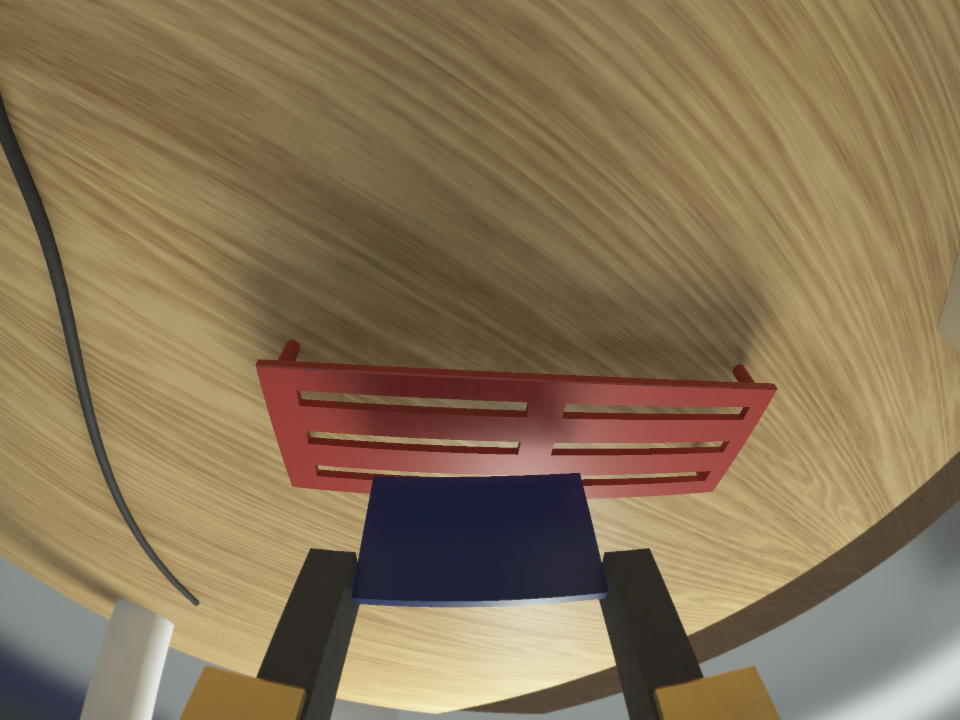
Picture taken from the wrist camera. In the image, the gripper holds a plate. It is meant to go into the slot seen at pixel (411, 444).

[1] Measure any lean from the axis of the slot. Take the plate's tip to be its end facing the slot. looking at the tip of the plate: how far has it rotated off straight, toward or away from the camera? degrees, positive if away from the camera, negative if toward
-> +4°

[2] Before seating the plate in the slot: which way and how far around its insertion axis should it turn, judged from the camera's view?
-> clockwise 5°

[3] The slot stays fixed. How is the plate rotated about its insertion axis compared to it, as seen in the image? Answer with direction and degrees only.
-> counterclockwise 5 degrees

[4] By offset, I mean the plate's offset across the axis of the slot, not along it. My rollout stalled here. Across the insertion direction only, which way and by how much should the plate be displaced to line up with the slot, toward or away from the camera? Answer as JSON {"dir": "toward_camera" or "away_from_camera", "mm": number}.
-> {"dir": "toward_camera", "mm": 8.3}

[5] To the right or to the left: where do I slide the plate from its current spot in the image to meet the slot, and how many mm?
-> To the left, 20.0 mm

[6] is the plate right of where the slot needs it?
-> yes
